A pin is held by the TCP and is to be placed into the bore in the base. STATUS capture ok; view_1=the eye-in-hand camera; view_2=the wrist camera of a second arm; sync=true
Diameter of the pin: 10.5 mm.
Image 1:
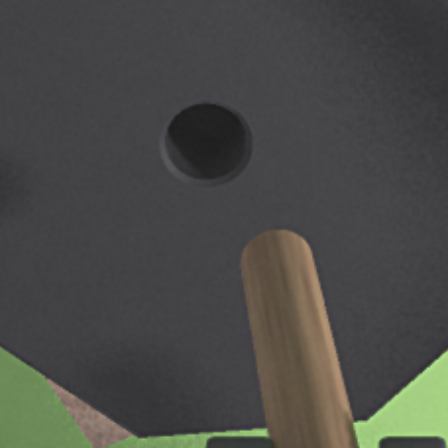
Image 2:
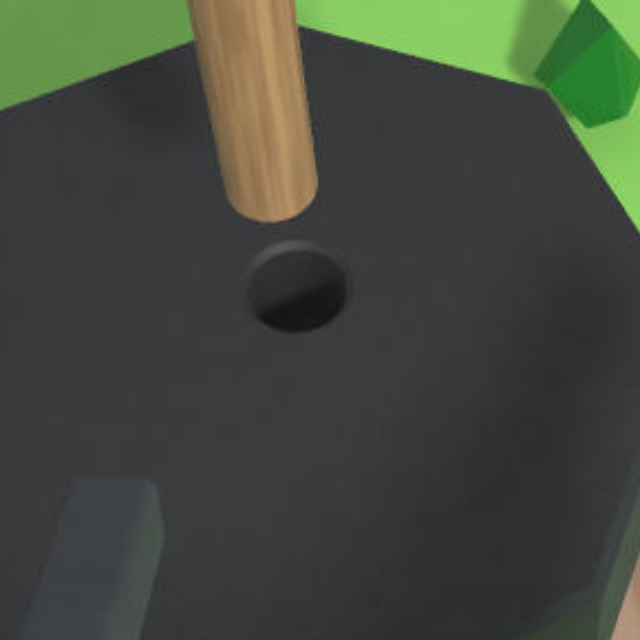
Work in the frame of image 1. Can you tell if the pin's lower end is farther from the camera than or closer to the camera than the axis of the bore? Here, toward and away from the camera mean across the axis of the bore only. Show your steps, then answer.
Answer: Image 1: tip at [276, 261], bore at [206, 144]
Image 2: tip at [271, 184], bore at [297, 286]
Let g be the gap along the axis, d the offset away from image 1's camera, and s the offset to the right in image 1
s ≈ 8.2 mm
In image 1 it looks 17.4 mm out along the axis: 0.42 g + 0.91 d - 0.04 s = 17.4
In image 2 it looks 11.9 mm out along the axis: 0.58 g - 0.29 d - 0.76 s = 11.9
Solving: g = 33.3 mm, d = 4.1 mm
Answer: Farther
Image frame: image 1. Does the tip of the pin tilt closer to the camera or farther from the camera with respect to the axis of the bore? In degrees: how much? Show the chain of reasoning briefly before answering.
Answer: If it were straight, the pin would be seen about 30° from end-on
It's seen about 30° from end-on
Its tail end leans 30 - 30 = 0°
Answer: 0°
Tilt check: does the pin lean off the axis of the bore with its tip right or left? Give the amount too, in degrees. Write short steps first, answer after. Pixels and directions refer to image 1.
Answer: Tip at [276, 261]
30 mm back along its center line: [300, 377]
If it were straight, that would be at [296, 378]
The difference has a component of 3.4 px right
At about 7.78 px/mm, that's 3.4 / 7.78 = 0.4 mm
Its tail end leans asin(0.4 / 30) = 1° that way, so its tip points left
Answer: 1° left
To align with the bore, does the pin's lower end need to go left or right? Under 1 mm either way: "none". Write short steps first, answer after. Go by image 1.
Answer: Tip at [276, 261], bore at [206, 144]
Gap along the axis ≈ 33.2 mm
Pushed straight in, it lands at [259, 161]
Its miss has a component of 50.0 px right
Scale that way ≈ 6.12 px/mm
Offset = 50.0 / 6.12 = 8.2 mm
Answer: Left
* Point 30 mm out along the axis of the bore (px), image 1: [215, 233]
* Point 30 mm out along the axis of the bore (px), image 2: [272, 139]
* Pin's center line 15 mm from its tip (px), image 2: [256, 97]
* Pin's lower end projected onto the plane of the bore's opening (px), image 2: [299, 344]
